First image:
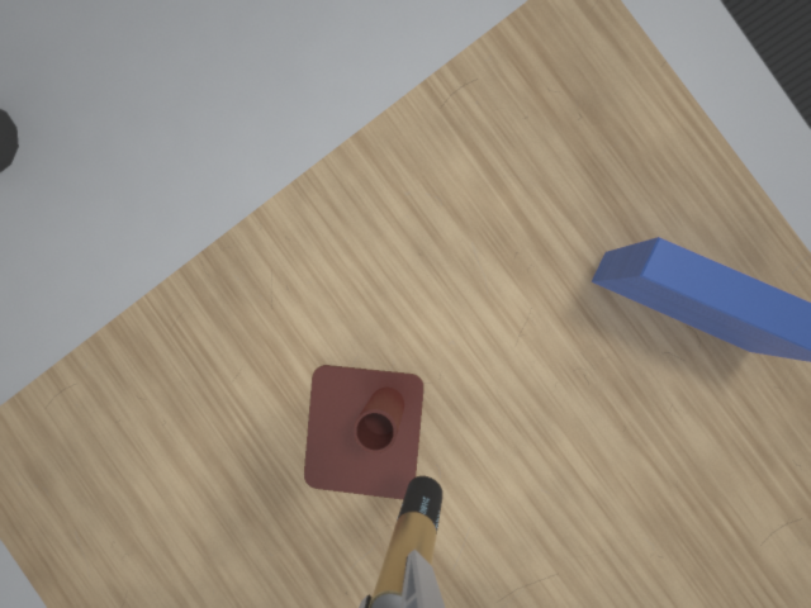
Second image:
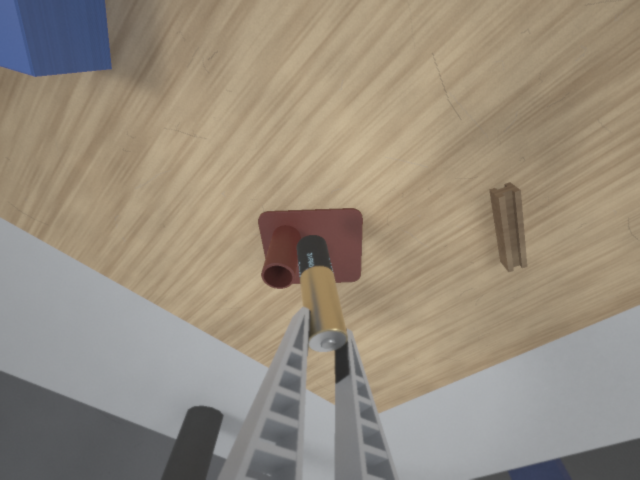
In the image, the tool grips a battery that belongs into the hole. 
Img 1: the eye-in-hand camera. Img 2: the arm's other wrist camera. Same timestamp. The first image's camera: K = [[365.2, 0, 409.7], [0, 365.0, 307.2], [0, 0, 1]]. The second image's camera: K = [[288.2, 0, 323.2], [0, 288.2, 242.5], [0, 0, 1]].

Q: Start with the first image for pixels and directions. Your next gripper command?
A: Swing the battery's rear end 6° right and 9° closer to the camera, pivoting on its leading end. Move the battery 25 mm left and 17 mm closer to the camera. Then guide it straight in.
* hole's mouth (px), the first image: [375, 431]
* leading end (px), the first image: [425, 491]
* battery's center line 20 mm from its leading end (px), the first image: [415, 529]
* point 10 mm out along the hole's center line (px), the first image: [370, 441]
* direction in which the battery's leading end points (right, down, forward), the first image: [0.20, -0.16, 0.97]
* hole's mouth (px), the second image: [278, 276]
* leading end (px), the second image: [311, 246]
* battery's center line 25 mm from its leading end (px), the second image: [318, 286]
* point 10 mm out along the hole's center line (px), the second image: [275, 290]
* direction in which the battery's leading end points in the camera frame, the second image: [-0.14, -0.65, 0.75]
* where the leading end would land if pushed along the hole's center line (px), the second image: [312, 240]
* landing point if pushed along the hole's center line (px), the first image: [425, 485]
